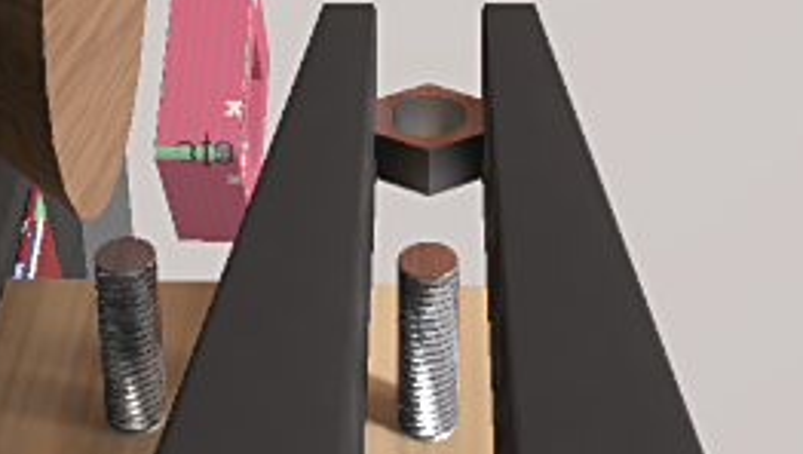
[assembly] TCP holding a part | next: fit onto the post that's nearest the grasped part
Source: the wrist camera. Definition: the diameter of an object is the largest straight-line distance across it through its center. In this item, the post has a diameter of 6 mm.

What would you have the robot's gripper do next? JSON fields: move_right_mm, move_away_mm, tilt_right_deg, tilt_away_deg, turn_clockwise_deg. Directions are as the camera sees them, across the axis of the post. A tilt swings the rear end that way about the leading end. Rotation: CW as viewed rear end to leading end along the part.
{"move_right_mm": 0.0, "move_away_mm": 0.5, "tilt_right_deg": 0, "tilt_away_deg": -1, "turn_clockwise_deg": 0}

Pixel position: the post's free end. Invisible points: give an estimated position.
[428, 259]

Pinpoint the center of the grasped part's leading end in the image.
[429, 164]

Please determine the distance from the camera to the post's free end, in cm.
18.3 cm

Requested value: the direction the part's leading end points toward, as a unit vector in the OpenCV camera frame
[0.00, 0.93, 0.38]

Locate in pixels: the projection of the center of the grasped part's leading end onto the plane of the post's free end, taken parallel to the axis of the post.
[428, 262]
